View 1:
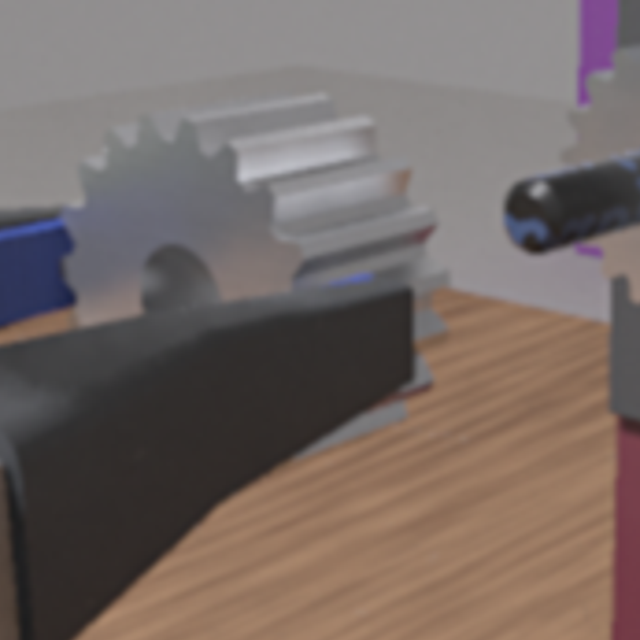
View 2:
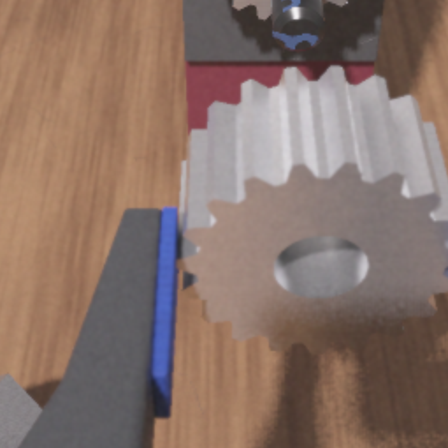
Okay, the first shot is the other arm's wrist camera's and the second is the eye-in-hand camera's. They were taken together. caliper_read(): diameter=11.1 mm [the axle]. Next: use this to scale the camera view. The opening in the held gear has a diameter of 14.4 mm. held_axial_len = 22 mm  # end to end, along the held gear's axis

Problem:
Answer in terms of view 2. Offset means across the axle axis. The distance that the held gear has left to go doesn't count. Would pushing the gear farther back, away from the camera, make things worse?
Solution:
No
